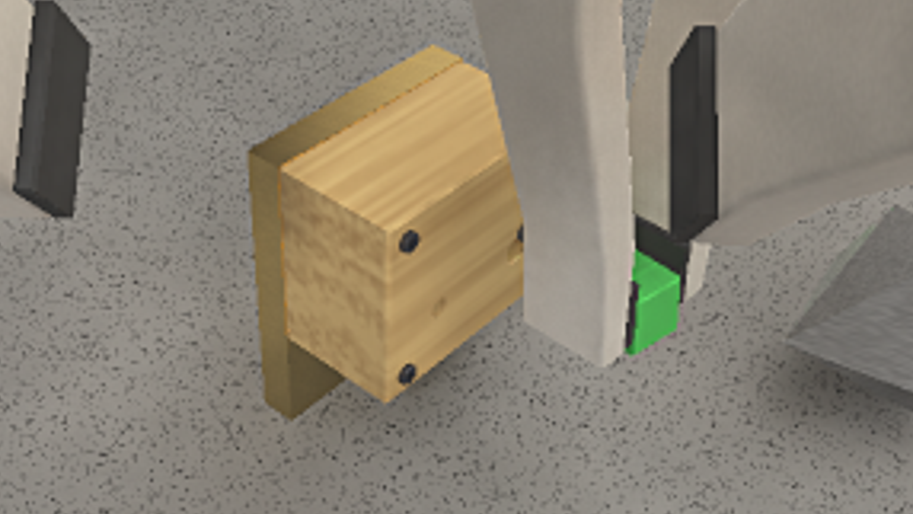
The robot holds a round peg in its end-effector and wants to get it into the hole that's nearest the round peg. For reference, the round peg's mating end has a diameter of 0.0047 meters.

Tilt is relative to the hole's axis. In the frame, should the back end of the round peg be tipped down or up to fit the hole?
up

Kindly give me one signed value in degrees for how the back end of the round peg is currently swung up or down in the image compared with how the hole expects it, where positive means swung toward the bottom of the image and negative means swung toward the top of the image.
+4°

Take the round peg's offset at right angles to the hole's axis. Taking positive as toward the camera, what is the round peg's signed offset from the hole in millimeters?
+6.1 mm

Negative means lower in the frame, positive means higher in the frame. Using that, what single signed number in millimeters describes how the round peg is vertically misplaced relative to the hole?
+4.4 mm

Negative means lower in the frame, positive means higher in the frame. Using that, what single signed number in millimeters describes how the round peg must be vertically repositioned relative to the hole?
-4.4 mm

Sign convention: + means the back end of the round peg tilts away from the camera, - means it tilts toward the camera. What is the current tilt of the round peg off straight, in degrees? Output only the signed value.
-11
